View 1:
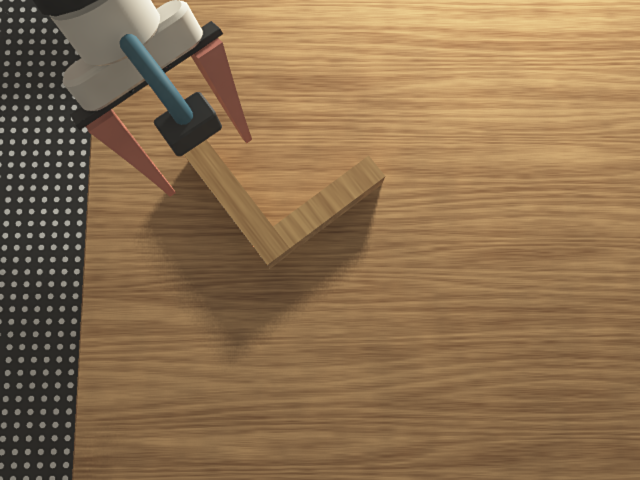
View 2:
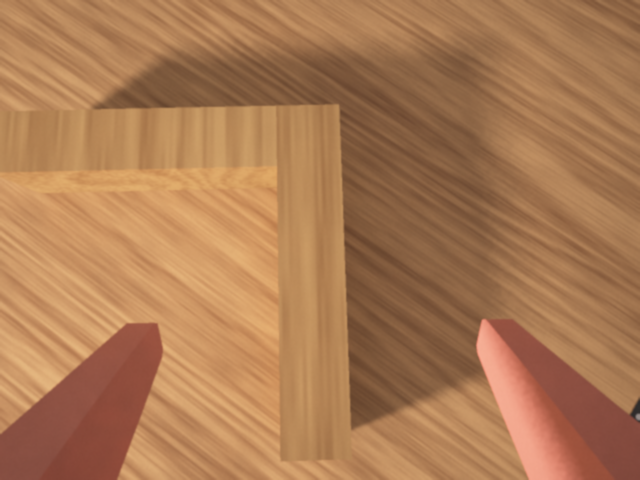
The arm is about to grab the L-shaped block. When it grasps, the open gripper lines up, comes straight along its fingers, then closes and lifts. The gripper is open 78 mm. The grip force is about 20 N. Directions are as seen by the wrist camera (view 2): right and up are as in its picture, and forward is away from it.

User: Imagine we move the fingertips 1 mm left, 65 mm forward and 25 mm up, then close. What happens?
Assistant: The fingers miss it, and close on air.
